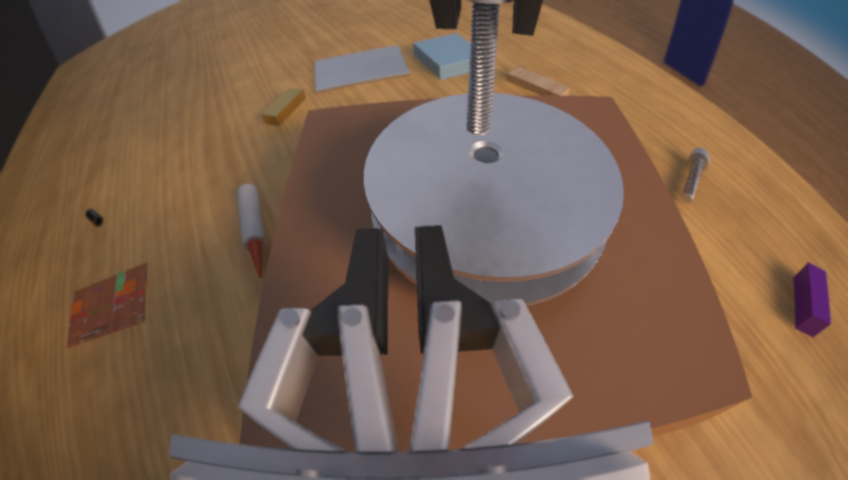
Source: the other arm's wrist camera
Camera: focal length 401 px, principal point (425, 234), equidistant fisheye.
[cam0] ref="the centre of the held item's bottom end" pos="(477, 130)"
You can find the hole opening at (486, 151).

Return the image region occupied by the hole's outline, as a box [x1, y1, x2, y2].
[473, 143, 499, 160]

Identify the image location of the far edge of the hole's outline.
(486, 143)

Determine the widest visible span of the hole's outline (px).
26

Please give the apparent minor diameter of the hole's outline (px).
16

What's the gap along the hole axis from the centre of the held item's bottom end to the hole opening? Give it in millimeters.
17.7 mm

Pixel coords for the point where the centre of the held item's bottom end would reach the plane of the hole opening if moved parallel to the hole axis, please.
(476, 162)

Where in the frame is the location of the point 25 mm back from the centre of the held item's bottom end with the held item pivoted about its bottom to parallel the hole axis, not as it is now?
(480, 77)

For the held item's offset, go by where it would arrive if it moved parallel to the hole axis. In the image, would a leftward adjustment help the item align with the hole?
No

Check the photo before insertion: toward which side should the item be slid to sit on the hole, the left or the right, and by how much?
The right, 4.2 mm

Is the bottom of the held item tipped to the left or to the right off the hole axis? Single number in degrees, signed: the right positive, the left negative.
-1

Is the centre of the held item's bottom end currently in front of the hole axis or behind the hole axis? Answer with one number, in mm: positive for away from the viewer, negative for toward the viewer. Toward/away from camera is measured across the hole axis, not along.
-7.4

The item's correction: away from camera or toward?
Away from the camera.

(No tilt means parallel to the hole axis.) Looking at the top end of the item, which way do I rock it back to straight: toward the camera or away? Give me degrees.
Toward the camera, 7°

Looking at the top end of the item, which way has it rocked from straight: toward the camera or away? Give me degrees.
Away from the camera, 7°
